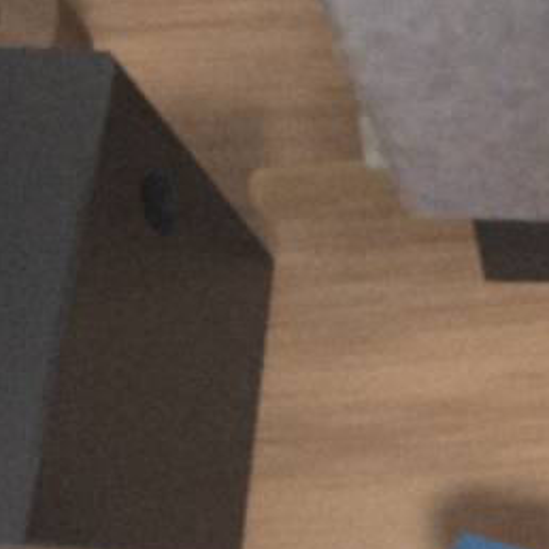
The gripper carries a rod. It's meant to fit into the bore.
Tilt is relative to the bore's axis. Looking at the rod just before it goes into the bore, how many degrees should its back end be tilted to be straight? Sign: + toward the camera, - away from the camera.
-4°
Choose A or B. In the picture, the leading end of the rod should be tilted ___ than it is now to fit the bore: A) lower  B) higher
B
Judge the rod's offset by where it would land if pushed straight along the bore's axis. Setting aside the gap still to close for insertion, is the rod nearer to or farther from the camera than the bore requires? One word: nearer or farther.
farther
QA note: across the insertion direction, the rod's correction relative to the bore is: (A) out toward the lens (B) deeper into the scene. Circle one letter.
A
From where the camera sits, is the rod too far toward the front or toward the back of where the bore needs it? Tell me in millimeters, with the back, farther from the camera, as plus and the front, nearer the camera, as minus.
+1 mm
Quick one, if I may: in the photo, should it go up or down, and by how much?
Down, 1 mm
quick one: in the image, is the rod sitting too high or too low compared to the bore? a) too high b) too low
a
